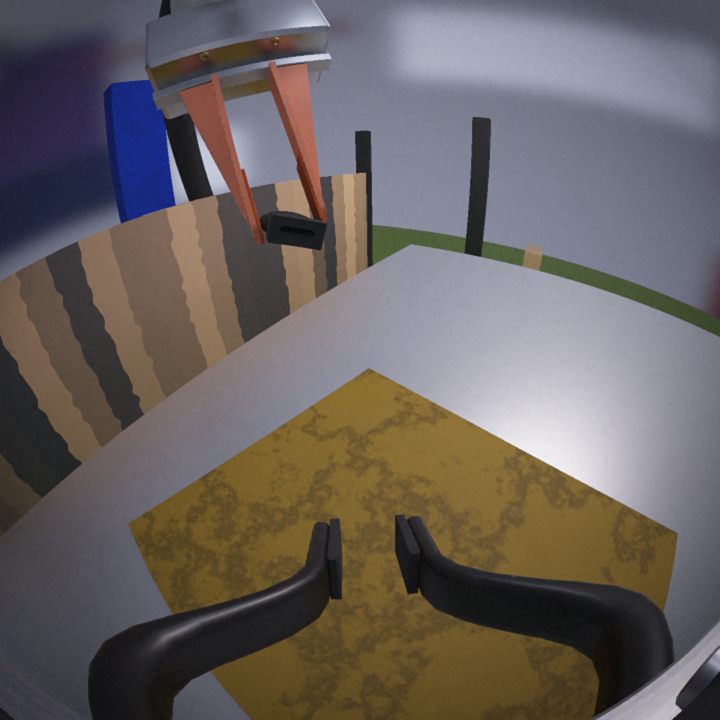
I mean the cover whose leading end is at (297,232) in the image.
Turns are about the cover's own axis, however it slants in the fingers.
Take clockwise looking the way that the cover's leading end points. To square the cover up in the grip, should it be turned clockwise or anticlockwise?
clockwise

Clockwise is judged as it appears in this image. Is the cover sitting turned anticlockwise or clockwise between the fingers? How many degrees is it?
clockwise, 25°

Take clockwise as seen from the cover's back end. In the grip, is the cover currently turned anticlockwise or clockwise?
anticlockwise

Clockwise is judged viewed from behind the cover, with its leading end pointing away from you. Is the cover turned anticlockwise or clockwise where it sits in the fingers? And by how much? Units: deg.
anticlockwise, 25°
